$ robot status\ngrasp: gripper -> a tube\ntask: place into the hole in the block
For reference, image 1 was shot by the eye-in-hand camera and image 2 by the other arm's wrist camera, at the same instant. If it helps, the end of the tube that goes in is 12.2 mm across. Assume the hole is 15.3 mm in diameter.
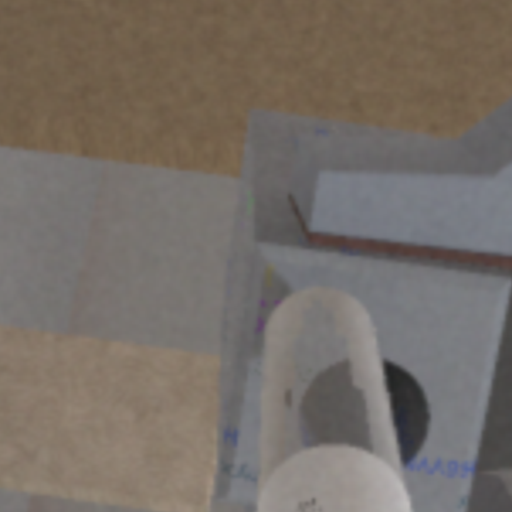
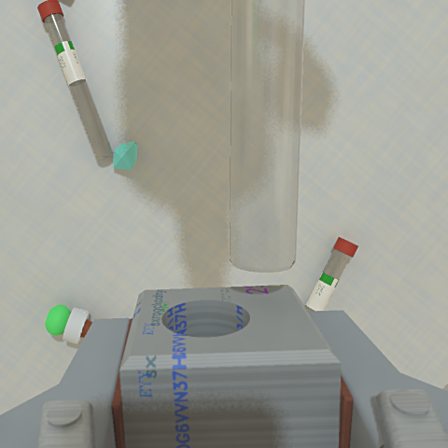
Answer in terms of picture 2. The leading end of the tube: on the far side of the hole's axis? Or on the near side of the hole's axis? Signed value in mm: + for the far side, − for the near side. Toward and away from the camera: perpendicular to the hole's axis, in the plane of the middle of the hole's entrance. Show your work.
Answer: Picture 2: tip at (261, 263), hole at (205, 316)
Picture 1: tip at (319, 339), hole at (364, 419)
Let g be the gap along the axis, d the offset away from picture 2's camera, and s the offset to the right in picture 2
s ≈ 10.2 mm
In picture 2 it looks 9.4 mm out along the axis: 0.91 g + 0.41 d - 0.03 s = 9.4
In picture 1 it looks -3.0 mm across the axis (right is positive): -0.9 d + 0.44 s = -3.0
Solving: g = 6.9 mm, d = 8.3 mm
So: 8.3
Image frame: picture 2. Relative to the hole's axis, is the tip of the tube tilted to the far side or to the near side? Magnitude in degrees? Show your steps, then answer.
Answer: If it were straight, the tube would be seen about 72° from end-on
It's seen about 74° from end-on
Its rear end leans 74 - 72 = 2° to the far side, so its tip points to the near side
So: near side, 2°
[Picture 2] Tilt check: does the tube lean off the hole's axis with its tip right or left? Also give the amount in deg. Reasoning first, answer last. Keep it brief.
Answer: Tip at (261, 263)
30 mm back along its center line: (265, 96)
If it were straight, that would be at (260, 96)
The difference has a component of 5.1 px right
At about 5.91 px/mm, that's 5.1 / 5.91 = 0.9 mm
Its rear end leans asin(0.9 / 30) = 2° that way, so its tip points left
So: left, 2°
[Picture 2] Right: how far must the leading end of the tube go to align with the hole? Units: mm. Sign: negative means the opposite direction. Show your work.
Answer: Tip at (261, 263), hole at (205, 316)
Gap along the axis ≈ 6.9 mm
Pushed straight in, it lands at (262, 298)
Its miss has a component of 56.8 px right
Scale that way ≈ 5.58 px/mm
Offset = 56.8 / 5.58 = 10.2 mm
So: -10.2
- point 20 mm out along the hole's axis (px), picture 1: (377, 487)
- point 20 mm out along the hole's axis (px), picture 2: (201, 203)
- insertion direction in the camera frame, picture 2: [0.05, 0.98, 0.21]
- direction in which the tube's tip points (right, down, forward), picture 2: [0.01, 0.98, 0.18]
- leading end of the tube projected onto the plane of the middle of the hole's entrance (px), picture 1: (316, 320)
